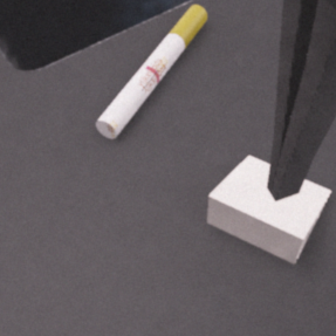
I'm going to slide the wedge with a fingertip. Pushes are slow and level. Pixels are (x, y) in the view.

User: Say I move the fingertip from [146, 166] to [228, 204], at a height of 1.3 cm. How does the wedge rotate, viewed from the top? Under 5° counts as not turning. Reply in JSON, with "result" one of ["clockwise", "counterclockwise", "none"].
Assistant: {"result": "counterclockwise"}
